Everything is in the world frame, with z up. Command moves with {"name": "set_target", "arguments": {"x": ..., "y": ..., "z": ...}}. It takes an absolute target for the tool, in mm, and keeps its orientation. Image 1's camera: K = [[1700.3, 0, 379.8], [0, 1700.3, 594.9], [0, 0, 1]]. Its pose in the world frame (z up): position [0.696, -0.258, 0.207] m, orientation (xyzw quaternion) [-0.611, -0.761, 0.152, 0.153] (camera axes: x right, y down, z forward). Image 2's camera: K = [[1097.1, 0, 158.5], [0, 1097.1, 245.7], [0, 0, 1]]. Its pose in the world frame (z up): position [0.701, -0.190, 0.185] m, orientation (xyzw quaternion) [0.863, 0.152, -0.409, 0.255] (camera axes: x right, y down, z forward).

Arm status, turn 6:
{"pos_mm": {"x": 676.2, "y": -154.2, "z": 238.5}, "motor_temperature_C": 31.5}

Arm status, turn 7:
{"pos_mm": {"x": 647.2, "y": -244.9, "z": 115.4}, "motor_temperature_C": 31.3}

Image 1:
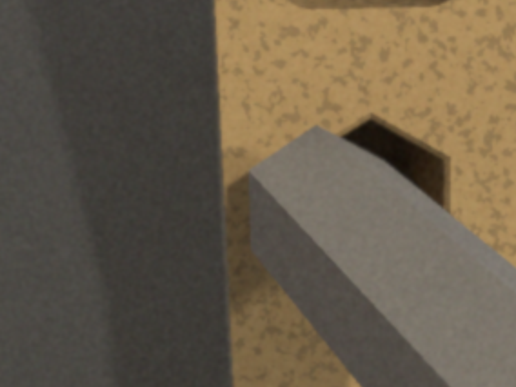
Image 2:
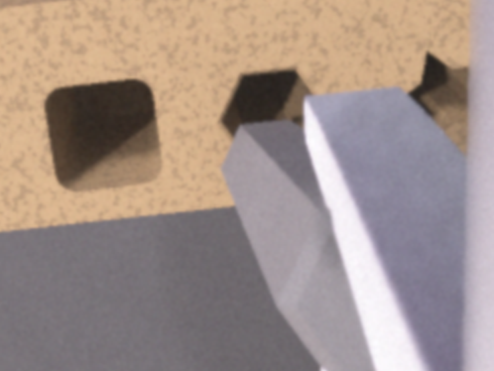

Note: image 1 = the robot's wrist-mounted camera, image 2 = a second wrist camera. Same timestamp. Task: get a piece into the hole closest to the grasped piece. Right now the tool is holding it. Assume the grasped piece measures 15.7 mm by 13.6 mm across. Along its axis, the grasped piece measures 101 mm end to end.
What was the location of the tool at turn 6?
{"x": 676.2, "y": -154.2, "z": 238.5}

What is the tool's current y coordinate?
-244.9 mm

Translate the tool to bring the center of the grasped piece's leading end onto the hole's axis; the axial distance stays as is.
{"name": "set_target", "arguments": {"x": 646.7, "y": -238.7, "z": 113.9}}
